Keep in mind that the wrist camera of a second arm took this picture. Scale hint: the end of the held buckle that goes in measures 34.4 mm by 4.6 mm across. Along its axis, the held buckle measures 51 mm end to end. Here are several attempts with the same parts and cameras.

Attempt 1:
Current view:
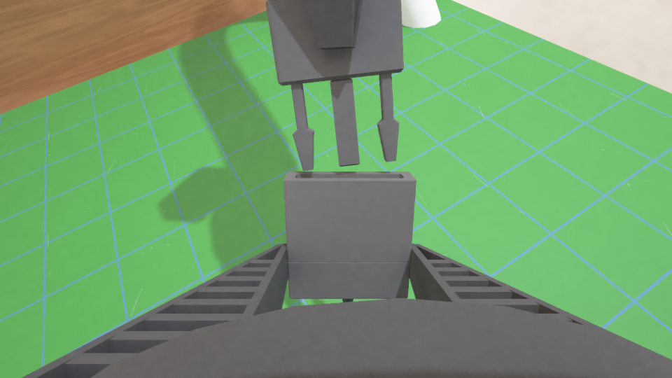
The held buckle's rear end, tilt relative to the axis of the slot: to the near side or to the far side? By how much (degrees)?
Near side, 1°
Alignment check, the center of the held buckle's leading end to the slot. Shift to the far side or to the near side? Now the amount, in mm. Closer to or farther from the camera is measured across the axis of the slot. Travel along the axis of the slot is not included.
Near side, 2.9 mm
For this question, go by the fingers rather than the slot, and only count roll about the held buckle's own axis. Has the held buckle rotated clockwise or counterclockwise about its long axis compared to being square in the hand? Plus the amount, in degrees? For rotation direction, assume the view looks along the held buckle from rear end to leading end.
Counterclockwise, 23°
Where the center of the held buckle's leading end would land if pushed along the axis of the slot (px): (349, 173)

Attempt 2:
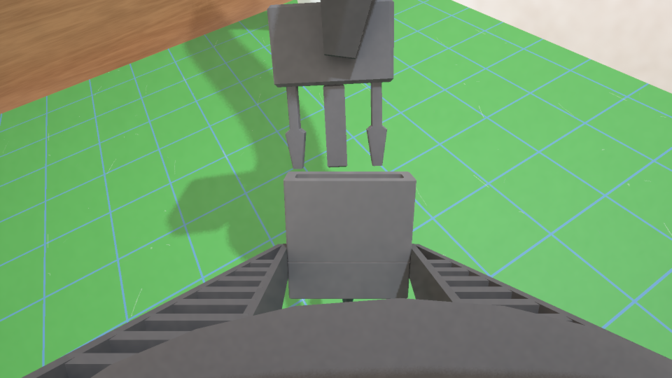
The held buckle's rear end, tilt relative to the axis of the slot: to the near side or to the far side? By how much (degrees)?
0°
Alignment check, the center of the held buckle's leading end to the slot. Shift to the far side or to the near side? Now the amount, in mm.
Near side, 7.8 mm
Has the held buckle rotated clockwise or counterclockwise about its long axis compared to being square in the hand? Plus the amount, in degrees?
0°
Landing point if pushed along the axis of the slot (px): (337, 170)

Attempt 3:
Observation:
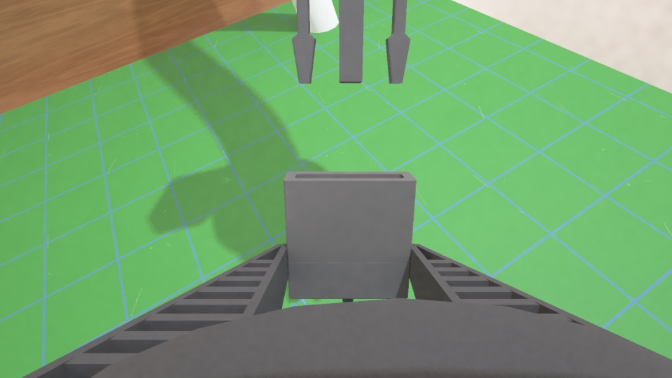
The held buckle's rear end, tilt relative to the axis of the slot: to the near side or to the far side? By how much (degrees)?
0°
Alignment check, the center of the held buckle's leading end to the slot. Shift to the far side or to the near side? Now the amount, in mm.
0.0 mm
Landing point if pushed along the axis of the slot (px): (349, 175)

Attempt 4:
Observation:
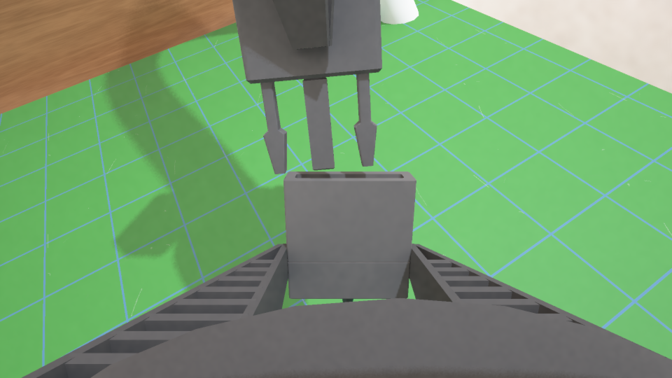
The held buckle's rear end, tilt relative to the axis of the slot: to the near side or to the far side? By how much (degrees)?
Near side, 4°
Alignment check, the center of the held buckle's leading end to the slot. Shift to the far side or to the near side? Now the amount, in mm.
Far side, 3.2 mm
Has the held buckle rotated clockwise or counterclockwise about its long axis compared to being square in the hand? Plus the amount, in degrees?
Counterclockwise, 17°
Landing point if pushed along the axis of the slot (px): (324, 178)

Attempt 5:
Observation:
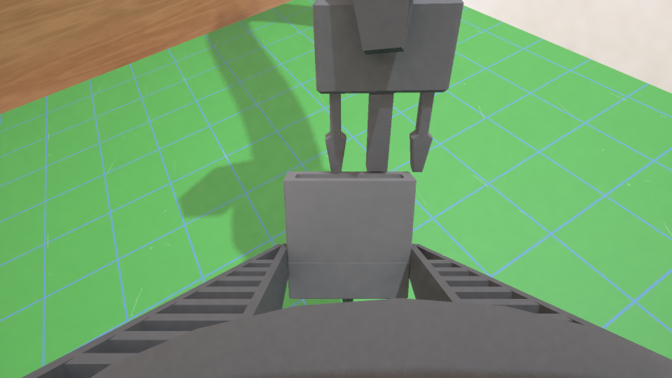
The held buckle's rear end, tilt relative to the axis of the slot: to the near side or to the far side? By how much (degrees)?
Near side, 17°
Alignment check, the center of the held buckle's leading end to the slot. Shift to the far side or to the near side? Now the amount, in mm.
Near side, 5.8 mm
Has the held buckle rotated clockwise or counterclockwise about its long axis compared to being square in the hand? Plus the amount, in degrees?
Counterclockwise, 21°
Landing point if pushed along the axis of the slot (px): (376, 172)

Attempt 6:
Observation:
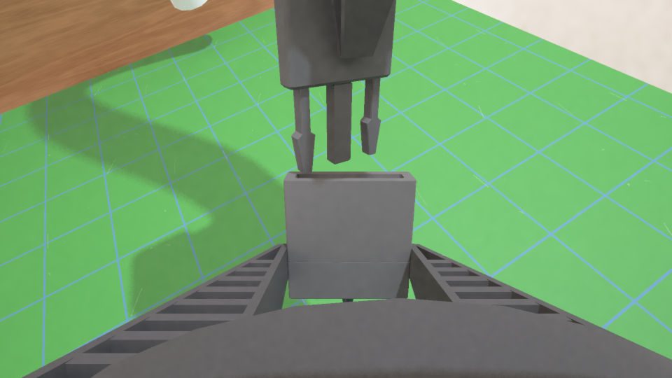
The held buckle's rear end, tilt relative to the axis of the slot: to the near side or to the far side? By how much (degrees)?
Near side, 12°
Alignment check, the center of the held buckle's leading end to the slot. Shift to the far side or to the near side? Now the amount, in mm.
Near side, 9.5 mm
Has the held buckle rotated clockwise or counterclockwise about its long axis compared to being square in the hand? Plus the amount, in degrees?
Counterclockwise, 10°
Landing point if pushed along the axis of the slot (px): (338, 169)
